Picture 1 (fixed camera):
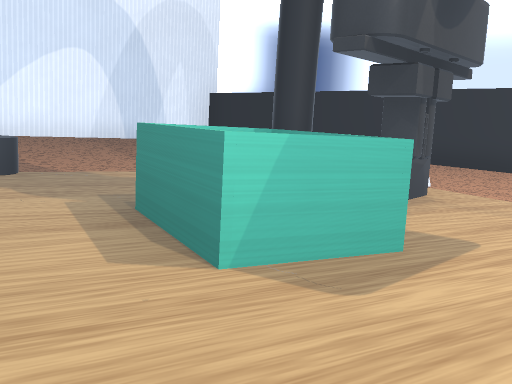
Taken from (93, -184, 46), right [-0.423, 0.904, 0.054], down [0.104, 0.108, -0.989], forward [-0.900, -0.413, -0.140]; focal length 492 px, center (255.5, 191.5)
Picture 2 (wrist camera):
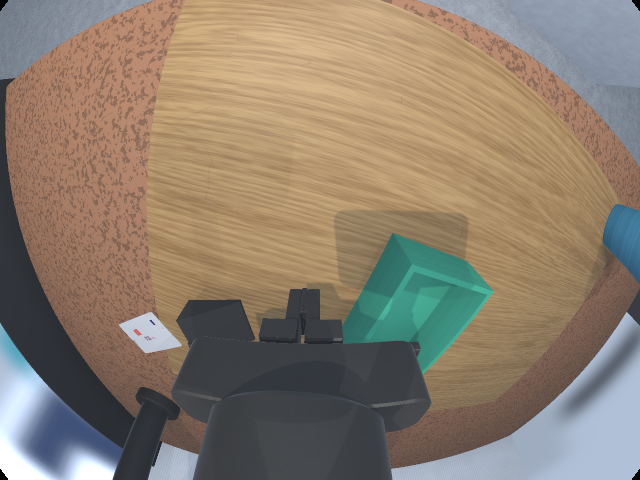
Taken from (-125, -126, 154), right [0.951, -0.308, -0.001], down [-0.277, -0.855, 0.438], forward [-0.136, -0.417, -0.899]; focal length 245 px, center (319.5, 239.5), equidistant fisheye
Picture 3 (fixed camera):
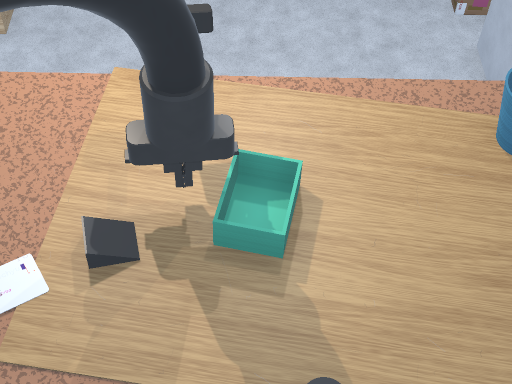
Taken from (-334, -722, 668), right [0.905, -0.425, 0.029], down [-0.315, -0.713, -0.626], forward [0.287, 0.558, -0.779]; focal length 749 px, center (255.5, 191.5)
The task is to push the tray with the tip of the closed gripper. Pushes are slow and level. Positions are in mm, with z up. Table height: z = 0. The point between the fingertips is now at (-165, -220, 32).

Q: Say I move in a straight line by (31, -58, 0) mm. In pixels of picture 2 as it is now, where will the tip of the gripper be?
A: (369, 343)

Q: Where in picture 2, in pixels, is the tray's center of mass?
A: (407, 312)

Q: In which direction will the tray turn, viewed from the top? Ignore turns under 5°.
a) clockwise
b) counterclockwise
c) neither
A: b

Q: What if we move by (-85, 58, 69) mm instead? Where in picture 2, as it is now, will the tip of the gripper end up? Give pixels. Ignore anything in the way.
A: (97, 326)

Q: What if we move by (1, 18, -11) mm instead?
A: (297, 267)

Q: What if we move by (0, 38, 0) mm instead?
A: (282, 249)
